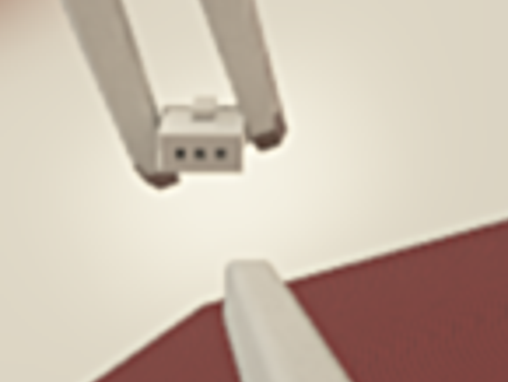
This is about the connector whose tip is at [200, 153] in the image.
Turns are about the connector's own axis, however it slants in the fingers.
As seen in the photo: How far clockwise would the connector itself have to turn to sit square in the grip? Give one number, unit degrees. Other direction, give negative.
-20
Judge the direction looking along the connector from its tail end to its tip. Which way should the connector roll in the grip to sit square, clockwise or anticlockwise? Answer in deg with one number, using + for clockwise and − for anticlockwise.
20
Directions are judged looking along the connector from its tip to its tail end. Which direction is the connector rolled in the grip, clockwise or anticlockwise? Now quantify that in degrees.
Clockwise, 20°
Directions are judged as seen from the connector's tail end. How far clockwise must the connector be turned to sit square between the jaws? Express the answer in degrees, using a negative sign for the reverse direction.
20
